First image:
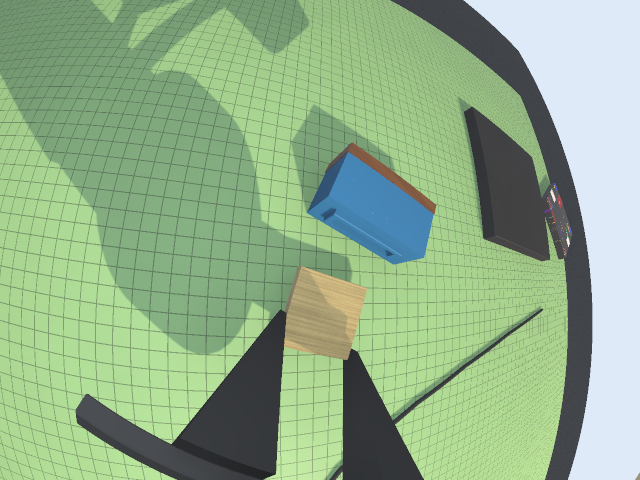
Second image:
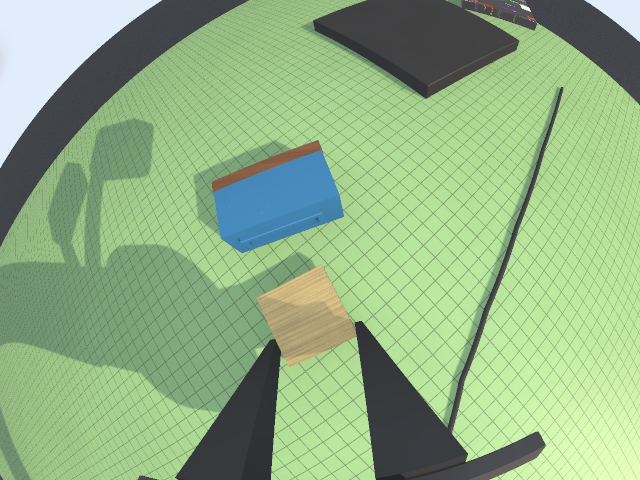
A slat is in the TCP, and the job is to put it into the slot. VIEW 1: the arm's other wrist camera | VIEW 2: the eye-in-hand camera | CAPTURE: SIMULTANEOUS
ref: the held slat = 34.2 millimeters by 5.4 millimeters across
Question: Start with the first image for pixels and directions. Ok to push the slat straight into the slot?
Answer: No. Swing the slat's back end 5° to the left and 8° toward the viewer, pivoting on its leading end. Move the slat 7 mm to the right and 3 mm toward the viewer. Then slide it straight in.
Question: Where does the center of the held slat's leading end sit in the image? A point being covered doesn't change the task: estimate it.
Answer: (333, 277)
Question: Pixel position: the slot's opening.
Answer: (363, 239)
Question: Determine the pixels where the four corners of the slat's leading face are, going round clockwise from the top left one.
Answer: (297, 266), (301, 265), (367, 287), (361, 287)
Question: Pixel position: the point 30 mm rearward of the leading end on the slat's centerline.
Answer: (315, 340)
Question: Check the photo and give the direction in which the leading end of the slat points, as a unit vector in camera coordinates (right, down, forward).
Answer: [0.27, -0.93, 0.24]
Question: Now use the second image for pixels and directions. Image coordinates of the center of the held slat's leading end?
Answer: (289, 281)
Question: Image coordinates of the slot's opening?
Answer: (283, 232)
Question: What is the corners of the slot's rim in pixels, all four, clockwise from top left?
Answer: (248, 242), (317, 217), (319, 222), (252, 246)
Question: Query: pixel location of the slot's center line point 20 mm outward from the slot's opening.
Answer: (295, 272)
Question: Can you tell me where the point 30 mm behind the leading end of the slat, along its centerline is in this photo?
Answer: (318, 340)
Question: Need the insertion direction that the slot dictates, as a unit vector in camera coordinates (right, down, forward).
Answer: [-0.29, -0.89, 0.36]
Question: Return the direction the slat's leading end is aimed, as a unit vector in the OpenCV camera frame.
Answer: [-0.44, -0.85, 0.27]
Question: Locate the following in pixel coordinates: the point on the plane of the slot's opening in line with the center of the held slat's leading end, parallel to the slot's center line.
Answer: (278, 239)
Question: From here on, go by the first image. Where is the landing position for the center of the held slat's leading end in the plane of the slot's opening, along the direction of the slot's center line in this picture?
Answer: (349, 236)
